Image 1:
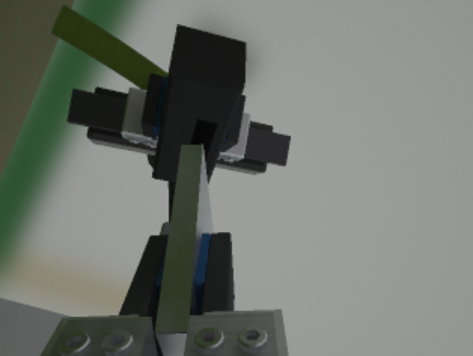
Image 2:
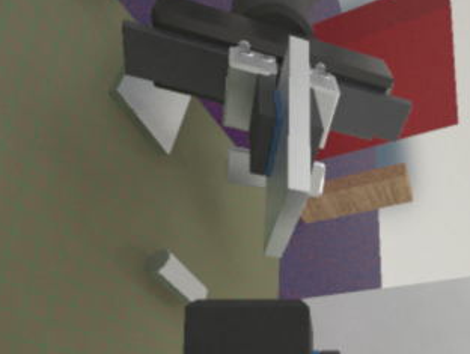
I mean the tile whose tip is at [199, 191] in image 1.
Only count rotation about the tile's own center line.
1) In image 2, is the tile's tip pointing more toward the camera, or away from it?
toward
